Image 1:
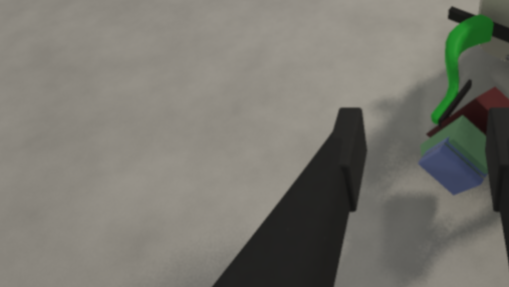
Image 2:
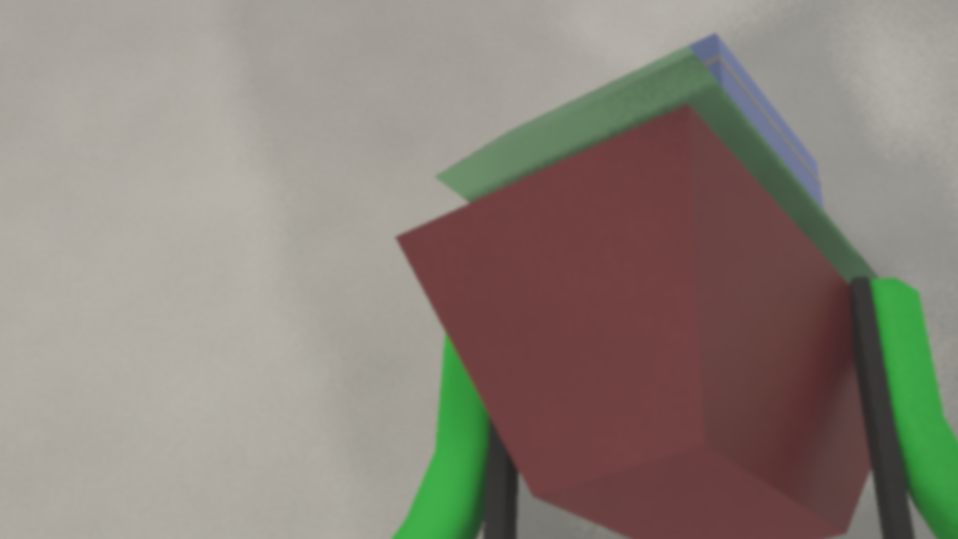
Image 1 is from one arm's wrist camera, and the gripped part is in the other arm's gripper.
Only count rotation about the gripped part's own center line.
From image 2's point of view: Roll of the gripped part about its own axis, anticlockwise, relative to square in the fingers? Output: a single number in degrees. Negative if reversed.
30
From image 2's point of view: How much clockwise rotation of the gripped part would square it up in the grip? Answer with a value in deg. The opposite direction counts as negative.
30
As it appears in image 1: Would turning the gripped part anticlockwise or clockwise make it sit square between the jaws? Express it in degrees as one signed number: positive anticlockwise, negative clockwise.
30
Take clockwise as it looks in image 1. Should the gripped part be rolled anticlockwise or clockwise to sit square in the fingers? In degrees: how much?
30 degrees anticlockwise
